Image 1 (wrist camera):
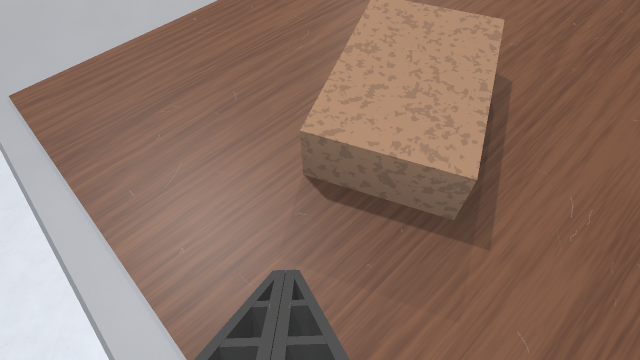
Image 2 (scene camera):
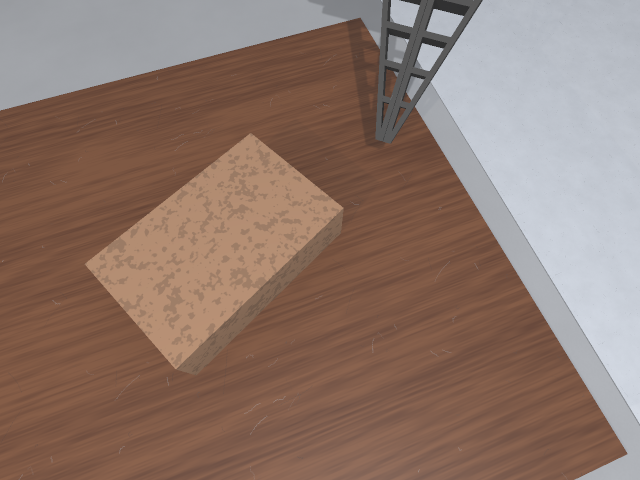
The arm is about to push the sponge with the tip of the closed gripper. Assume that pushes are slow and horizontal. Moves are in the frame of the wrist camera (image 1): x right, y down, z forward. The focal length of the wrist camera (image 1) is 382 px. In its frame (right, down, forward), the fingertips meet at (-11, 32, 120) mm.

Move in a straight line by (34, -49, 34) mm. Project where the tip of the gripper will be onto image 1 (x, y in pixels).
(379, 138)

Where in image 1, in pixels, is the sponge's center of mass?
(408, 93)

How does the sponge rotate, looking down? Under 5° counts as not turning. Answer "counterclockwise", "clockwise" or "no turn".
no turn
